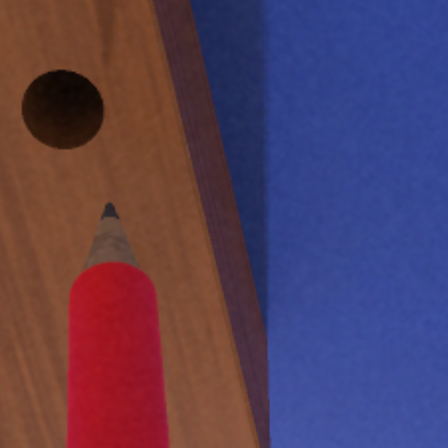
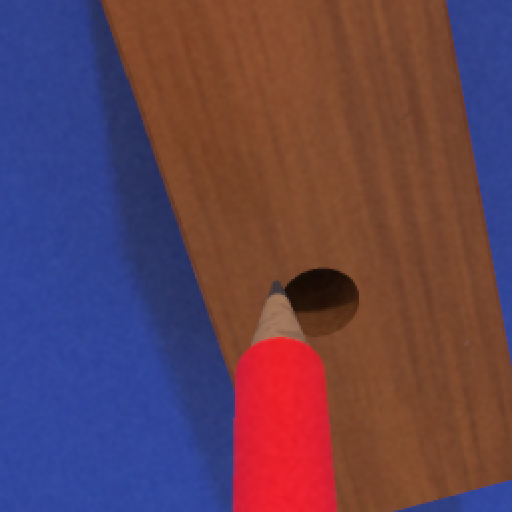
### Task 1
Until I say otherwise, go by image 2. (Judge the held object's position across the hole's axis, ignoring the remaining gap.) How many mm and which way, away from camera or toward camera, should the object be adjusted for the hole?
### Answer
9.0 mm away from the camera.
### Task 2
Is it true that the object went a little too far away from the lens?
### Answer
No
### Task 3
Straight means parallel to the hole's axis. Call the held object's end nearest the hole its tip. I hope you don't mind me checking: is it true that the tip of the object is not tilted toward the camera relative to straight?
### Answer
Yes
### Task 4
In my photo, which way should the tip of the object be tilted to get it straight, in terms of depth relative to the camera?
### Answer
Toward the camera
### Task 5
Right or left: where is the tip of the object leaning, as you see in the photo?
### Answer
right
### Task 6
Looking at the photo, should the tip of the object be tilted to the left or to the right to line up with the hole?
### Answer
To the left.
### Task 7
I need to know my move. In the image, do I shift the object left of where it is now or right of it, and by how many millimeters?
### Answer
Right of it, 4.1 mm
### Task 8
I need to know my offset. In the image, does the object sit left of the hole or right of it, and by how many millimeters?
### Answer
Left of it, 4.1 mm
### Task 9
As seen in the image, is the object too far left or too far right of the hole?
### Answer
Too far left
